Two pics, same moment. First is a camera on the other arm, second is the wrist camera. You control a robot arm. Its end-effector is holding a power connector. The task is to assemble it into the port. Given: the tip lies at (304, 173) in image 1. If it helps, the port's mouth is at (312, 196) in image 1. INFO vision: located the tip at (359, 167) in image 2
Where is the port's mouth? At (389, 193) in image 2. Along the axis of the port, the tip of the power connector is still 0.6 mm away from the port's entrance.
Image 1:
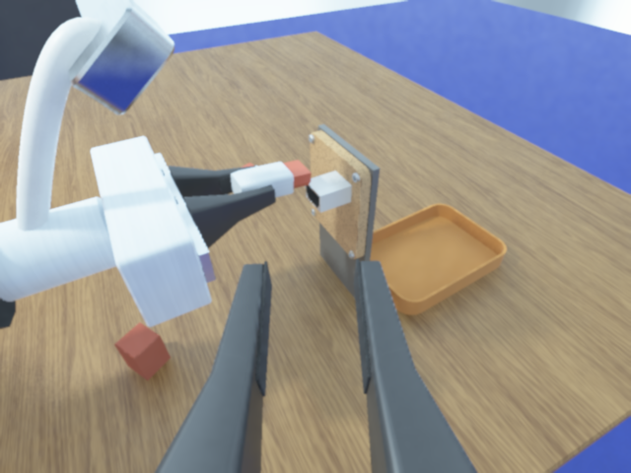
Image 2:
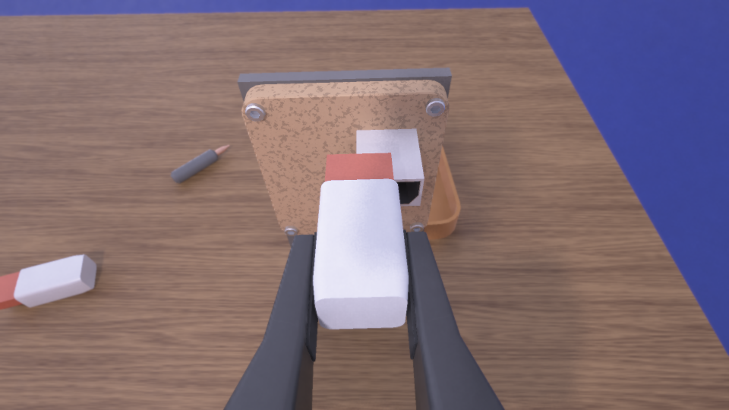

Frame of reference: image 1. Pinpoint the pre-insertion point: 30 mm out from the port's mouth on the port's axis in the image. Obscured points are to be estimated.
(274, 209)

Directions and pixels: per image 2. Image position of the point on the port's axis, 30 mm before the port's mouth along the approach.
(395, 269)

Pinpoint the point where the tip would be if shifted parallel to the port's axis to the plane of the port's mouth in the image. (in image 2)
(359, 165)

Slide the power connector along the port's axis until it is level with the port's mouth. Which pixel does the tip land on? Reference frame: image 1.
(305, 173)

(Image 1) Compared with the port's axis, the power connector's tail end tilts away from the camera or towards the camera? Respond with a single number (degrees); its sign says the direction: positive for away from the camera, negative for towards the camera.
-2.8

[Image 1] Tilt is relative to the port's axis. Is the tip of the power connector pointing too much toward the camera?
No

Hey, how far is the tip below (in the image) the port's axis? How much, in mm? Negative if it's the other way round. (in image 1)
-17.3

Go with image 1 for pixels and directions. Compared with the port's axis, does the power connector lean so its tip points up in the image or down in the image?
down

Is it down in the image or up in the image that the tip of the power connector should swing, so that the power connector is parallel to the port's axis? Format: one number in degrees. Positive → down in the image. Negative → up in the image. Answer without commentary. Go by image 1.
-3.5

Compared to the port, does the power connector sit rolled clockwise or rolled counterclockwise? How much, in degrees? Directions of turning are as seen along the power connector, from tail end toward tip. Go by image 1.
0.0 degrees

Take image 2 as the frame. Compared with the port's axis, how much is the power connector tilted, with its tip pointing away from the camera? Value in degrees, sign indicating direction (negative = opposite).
4.5

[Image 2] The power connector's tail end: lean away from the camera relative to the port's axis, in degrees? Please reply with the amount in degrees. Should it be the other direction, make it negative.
-4.5
